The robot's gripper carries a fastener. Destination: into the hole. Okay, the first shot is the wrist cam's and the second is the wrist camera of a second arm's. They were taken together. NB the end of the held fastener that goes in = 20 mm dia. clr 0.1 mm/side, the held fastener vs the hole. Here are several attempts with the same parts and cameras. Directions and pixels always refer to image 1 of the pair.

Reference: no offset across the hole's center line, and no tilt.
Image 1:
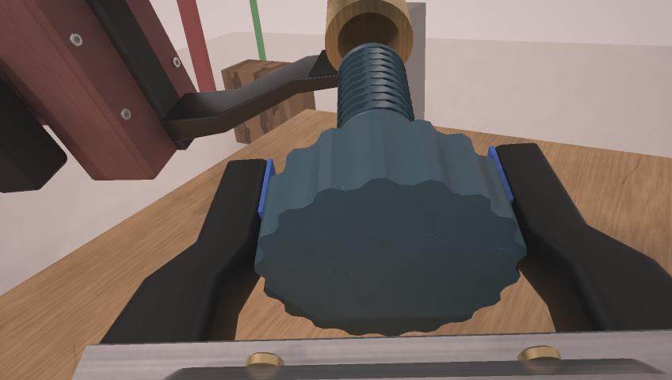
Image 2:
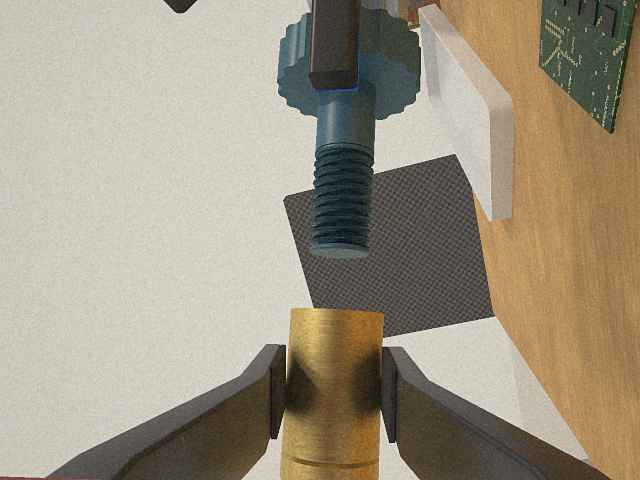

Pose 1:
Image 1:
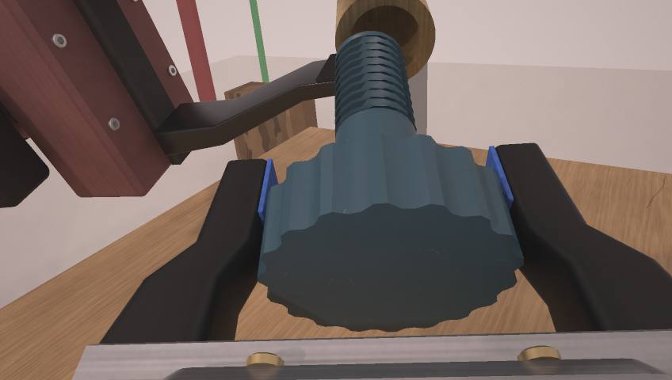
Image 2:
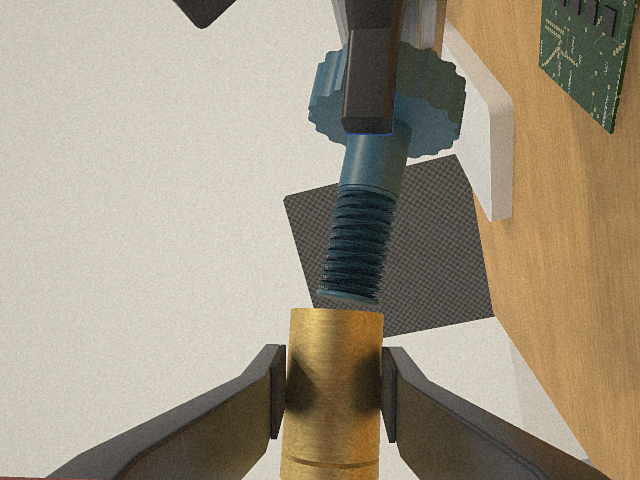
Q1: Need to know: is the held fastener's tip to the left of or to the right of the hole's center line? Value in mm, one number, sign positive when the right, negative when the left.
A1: -5.1

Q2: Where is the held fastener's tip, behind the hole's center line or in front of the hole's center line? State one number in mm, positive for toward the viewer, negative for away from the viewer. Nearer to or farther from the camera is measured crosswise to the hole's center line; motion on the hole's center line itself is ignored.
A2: -3.4

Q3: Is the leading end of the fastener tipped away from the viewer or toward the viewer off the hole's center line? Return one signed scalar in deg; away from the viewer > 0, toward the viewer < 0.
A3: -9

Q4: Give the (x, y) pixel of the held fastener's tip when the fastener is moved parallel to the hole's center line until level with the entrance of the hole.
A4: (368, 55)

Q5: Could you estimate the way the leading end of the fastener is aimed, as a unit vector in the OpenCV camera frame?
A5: [0.00, -0.77, 0.64]

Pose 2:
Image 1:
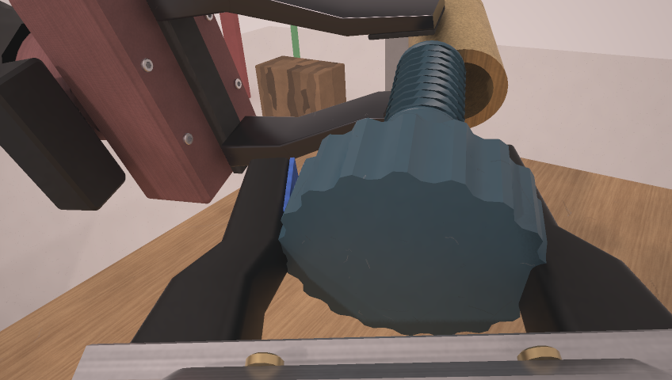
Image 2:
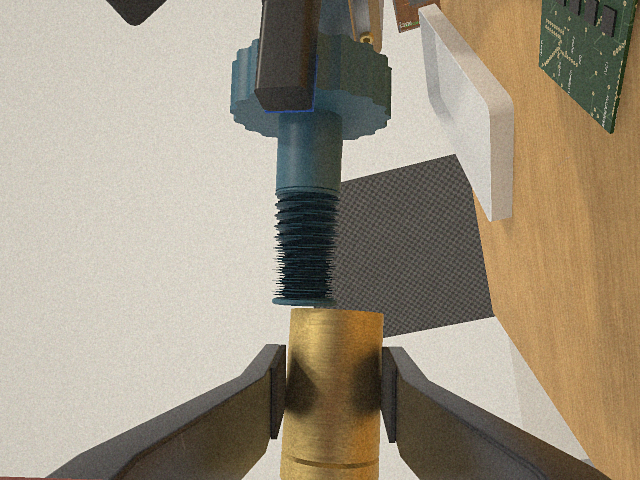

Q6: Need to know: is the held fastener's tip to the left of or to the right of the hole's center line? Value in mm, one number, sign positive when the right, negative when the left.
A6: -6.9

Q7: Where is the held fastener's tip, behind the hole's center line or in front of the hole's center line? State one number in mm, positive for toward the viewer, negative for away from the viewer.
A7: 9.9

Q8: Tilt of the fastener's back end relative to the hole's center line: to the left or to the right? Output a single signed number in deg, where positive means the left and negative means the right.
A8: 7

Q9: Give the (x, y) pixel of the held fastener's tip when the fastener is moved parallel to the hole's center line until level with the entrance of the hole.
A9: (430, 68)

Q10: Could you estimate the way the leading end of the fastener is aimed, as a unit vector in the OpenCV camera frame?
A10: [0.22, -0.70, 0.68]

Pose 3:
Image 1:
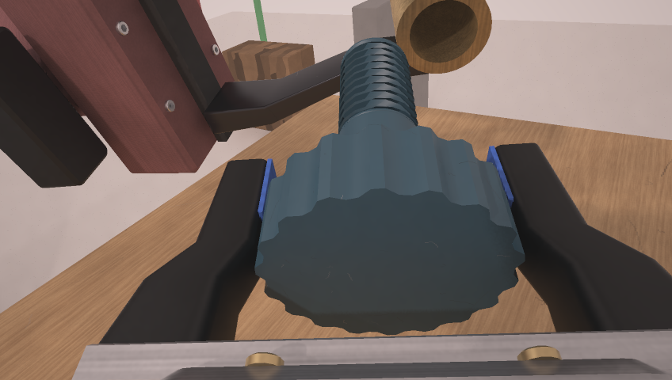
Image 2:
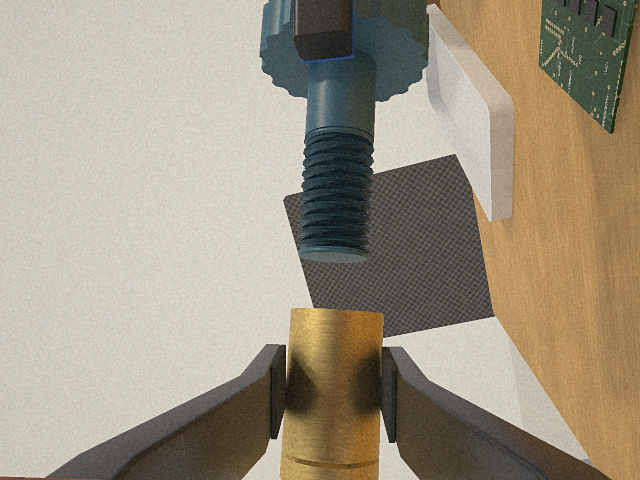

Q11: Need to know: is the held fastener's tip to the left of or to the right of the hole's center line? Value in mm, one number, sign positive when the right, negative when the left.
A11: -21.6

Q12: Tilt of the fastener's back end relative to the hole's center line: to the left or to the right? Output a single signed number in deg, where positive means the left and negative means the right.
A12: 1

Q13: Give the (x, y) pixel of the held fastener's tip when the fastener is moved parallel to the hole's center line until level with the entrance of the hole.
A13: (372, 44)

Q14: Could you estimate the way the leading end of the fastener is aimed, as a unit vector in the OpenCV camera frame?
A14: [0.03, -0.73, 0.68]

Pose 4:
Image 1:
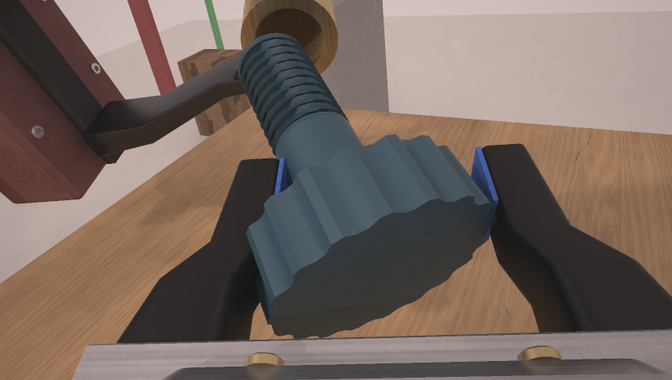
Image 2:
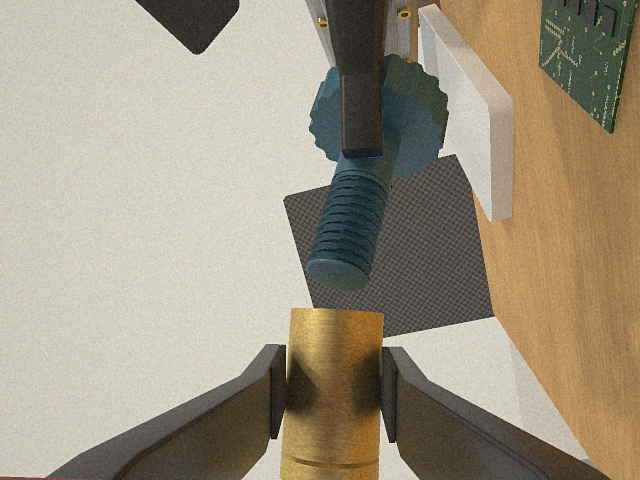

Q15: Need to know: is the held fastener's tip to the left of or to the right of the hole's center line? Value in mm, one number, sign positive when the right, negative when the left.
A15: -5.4

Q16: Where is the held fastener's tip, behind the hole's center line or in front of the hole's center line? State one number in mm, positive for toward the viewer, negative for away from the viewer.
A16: -1.2

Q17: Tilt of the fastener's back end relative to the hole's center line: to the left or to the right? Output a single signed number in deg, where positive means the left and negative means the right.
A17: -19

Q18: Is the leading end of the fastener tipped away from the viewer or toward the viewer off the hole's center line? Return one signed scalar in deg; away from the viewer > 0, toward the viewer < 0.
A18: -5

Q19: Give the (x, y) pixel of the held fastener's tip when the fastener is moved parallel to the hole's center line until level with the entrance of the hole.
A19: (271, 45)

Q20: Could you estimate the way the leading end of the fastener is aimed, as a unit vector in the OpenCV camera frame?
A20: [-0.39, -0.74, 0.54]

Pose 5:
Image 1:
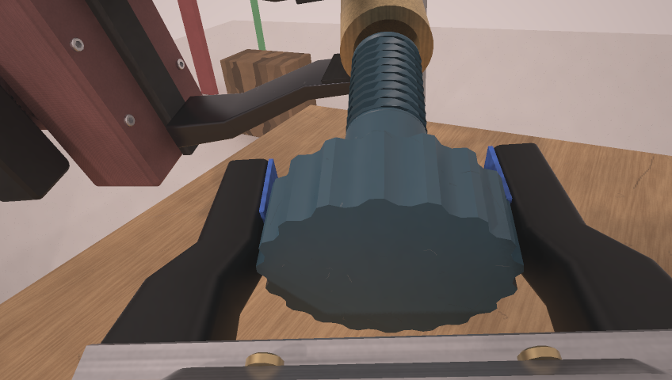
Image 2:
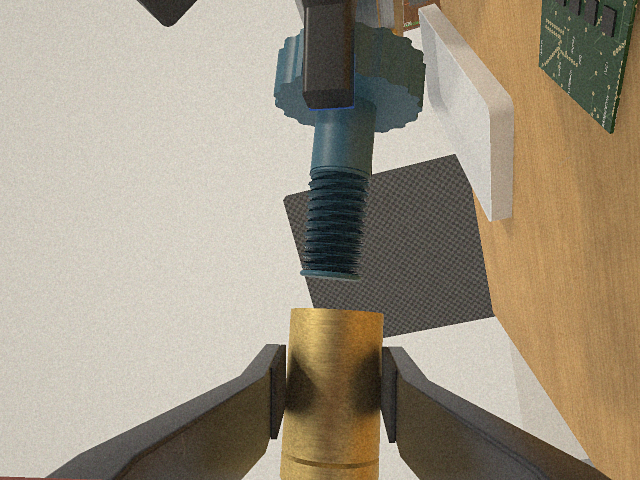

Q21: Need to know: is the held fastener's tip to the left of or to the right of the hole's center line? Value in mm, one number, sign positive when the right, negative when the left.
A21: -0.5

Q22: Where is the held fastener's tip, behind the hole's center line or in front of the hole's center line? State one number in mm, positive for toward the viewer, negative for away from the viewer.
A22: 2.6

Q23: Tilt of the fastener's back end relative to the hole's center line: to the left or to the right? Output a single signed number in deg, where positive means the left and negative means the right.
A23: 4

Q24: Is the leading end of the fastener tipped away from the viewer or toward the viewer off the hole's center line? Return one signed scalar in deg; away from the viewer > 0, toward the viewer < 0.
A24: -3

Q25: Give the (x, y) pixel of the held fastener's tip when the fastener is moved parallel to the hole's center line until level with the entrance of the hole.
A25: (383, 43)

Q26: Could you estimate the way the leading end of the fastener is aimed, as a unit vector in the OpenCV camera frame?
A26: [0.08, -0.76, 0.64]
